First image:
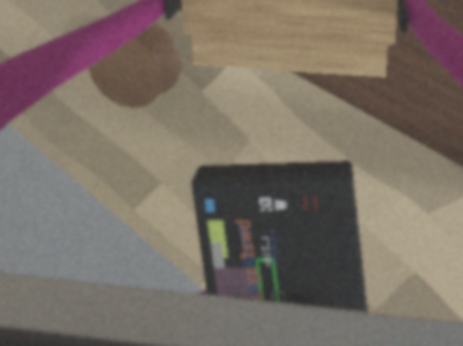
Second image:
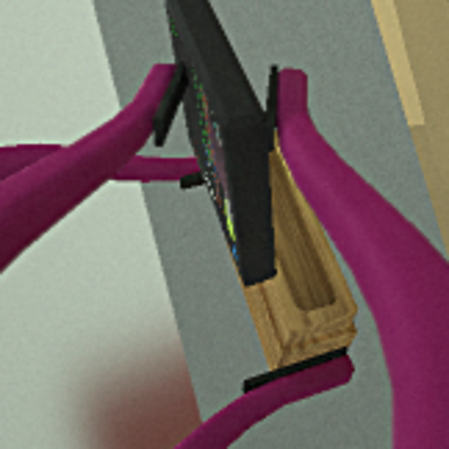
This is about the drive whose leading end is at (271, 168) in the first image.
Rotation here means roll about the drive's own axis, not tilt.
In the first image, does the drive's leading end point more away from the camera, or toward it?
toward

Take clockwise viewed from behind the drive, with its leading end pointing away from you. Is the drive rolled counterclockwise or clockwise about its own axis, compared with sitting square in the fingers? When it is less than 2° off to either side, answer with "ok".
counterclockwise

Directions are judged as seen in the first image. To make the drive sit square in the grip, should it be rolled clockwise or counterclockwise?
counterclockwise
